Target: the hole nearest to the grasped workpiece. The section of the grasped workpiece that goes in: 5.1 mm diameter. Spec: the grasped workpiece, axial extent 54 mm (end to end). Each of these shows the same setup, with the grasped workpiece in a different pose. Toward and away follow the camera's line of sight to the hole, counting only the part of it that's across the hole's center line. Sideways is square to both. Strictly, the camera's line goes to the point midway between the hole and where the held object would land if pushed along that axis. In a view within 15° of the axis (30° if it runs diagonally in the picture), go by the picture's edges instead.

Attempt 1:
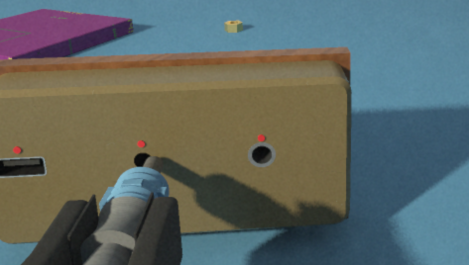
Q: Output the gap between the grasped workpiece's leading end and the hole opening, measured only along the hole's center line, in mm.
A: 1.8

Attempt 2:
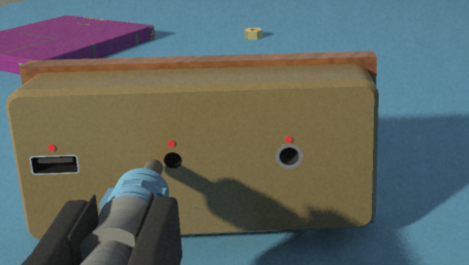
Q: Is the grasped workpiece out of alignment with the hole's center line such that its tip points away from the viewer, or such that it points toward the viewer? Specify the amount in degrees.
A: 1° away
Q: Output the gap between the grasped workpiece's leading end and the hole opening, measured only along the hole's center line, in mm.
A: 3.7

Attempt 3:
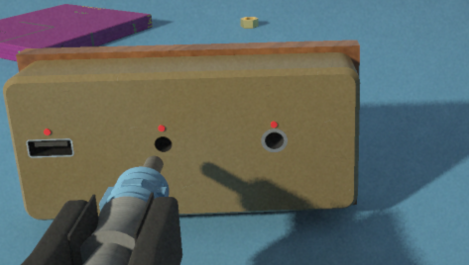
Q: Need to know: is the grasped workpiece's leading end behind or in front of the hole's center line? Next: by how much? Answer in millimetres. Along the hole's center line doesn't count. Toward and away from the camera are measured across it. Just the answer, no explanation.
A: 0.1 mm in front
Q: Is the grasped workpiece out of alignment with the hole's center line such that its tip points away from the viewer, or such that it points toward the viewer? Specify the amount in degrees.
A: 0°
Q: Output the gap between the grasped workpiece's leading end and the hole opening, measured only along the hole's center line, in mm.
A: 11.1

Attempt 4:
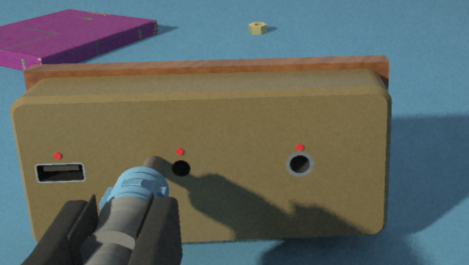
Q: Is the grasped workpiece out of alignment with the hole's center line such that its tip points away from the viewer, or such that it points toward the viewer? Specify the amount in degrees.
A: 0°
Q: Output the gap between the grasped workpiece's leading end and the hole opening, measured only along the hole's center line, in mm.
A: 0.2

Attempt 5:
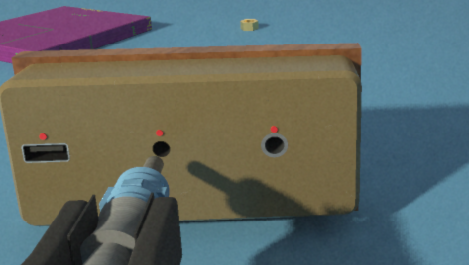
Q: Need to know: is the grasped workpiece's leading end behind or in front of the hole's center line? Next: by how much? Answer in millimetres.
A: 0.0 mm
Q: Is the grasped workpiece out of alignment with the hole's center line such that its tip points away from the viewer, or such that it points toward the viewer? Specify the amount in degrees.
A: 0°
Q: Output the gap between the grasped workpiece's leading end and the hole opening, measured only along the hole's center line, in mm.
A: 8.2

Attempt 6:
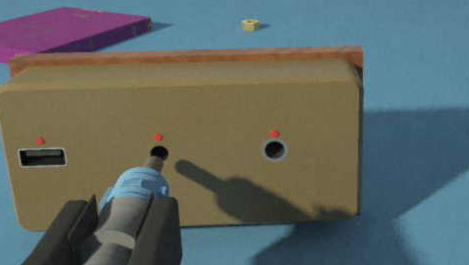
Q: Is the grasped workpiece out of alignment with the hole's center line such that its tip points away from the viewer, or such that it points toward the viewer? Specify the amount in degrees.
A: 0°
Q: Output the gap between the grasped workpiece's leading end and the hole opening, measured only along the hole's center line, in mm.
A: 5.6

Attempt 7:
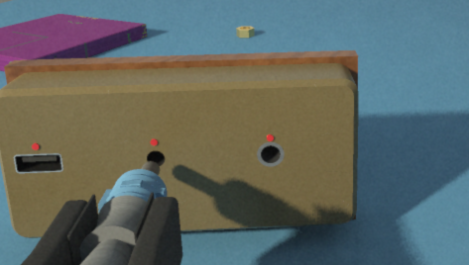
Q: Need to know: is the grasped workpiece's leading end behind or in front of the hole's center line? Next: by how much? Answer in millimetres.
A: 0.0 mm
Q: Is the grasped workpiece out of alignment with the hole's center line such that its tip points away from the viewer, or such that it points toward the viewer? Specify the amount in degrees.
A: 3° away
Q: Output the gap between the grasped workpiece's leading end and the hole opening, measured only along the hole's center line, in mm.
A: 5.8

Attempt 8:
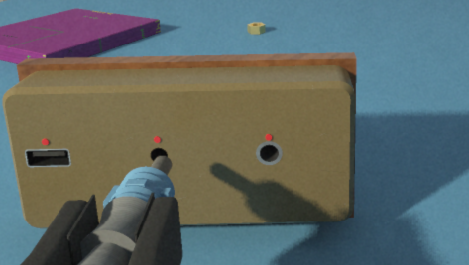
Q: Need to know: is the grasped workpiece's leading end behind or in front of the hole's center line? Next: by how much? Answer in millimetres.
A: 5.4 mm in front
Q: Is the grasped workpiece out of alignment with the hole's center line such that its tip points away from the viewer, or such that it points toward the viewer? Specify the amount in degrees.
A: 1° toward
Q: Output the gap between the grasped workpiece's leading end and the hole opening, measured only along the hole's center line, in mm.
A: 11.3
